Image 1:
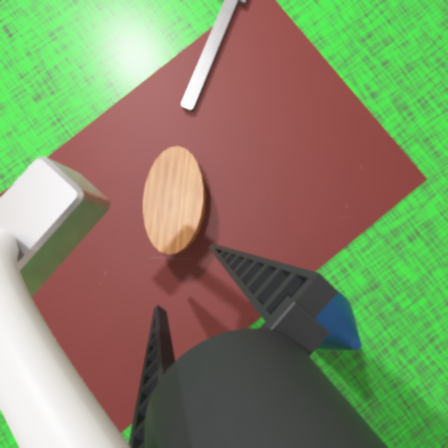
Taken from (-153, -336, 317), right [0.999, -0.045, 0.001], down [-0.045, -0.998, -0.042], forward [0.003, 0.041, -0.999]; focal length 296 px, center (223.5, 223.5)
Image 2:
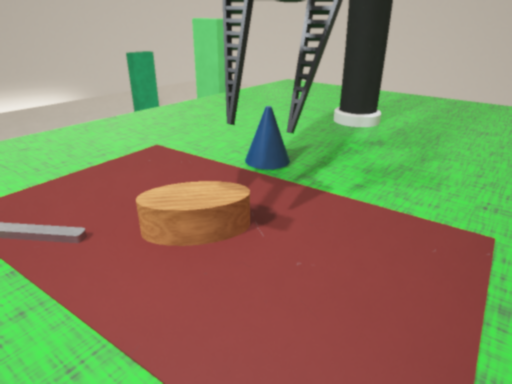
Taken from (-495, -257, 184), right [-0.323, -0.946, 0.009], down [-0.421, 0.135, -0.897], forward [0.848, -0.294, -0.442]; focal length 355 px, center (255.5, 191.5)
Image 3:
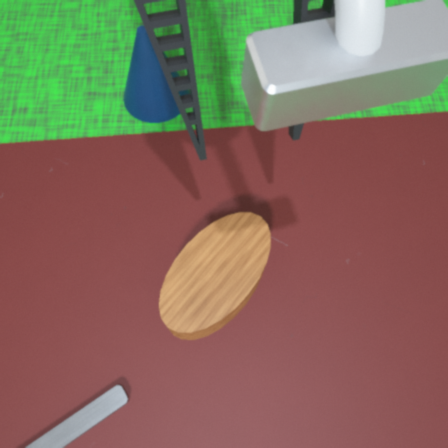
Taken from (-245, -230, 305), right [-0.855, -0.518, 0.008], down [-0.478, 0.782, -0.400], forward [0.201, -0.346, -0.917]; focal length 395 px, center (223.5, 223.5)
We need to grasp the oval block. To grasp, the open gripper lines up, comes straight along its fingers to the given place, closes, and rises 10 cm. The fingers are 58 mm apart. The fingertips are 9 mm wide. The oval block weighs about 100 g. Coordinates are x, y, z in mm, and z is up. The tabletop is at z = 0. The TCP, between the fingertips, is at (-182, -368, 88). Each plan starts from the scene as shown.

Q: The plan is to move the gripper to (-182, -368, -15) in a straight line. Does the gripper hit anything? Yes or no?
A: Yes

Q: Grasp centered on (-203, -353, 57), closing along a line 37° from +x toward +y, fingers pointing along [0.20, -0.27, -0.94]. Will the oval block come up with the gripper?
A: No
